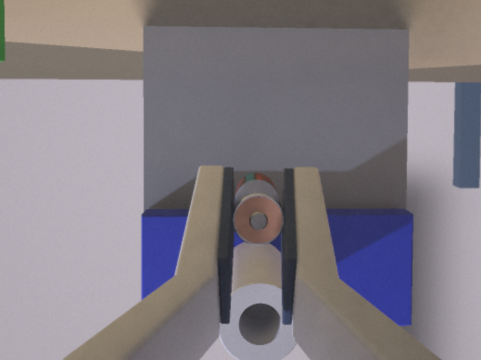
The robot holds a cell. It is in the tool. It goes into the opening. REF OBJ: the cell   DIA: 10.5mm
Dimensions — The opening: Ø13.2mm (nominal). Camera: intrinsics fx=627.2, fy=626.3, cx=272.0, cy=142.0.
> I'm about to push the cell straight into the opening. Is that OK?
No. Shift the cell 1.8 mm right and 43.8 mm down in the image. Then guide it straight in.
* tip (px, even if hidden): [255, 192]
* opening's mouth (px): [260, 324]
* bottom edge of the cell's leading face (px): [255, 210]
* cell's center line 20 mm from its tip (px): [256, 202]
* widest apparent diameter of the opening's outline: 43 px
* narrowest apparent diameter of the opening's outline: 42 px
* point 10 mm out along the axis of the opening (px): [261, 335]
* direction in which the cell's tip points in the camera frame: [-0.04, -0.05, 1.00]
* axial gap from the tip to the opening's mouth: 22.2 mm
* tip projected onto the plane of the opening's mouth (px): [253, 182]
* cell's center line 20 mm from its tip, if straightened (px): [258, 202]
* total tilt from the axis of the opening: 1°
